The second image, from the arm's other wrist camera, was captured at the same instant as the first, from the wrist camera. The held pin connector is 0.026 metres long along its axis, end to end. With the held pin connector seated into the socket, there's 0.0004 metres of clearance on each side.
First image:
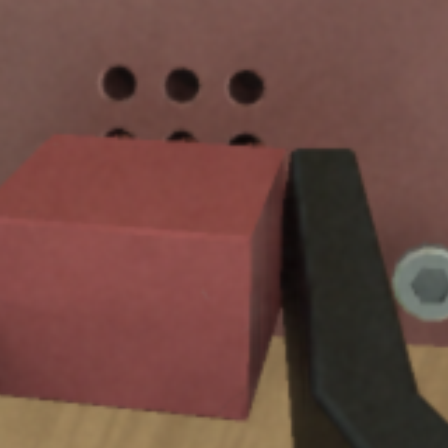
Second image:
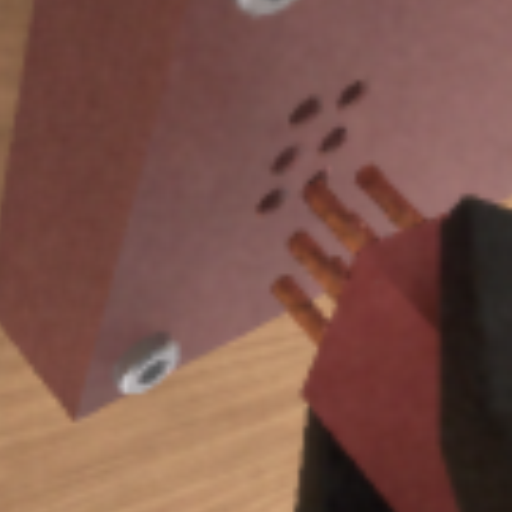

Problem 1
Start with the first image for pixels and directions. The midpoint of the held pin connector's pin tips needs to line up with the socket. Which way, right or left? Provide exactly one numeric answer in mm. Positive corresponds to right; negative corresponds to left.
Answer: -1.4
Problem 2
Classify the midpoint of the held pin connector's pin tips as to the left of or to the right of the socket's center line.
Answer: right
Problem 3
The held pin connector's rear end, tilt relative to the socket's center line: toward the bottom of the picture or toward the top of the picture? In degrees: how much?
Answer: down, 4 deg
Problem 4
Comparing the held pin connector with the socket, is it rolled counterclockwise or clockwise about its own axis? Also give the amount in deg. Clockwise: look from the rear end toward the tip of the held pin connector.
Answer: clockwise, 1 deg
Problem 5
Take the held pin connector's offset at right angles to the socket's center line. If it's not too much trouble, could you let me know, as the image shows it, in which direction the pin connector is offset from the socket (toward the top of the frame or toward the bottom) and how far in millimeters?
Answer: Toward the bottom of the frame, 3.7 mm
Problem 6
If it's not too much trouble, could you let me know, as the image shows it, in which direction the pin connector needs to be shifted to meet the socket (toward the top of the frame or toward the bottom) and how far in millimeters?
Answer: Toward the top of the frame, 3.7 mm
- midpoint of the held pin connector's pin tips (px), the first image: (188, 183)
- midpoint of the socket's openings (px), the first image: (181, 117)
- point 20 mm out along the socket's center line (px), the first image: (140, 176)
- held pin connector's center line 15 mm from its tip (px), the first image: (146, 254)
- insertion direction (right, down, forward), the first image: [0.16, -0.15, 0.98]
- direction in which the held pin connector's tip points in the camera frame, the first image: [0.22, -0.22, 0.95]
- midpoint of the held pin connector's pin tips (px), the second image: (322, 229)
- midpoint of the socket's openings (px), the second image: (311, 150)
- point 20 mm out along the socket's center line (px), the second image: (479, 324)
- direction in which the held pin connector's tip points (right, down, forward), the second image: [-0.64, -0.65, 0.42]
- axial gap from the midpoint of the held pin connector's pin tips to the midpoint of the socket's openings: 6.2 mm
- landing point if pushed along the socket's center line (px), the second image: (272, 176)
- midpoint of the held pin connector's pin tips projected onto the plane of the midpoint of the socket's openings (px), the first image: (198, 164)
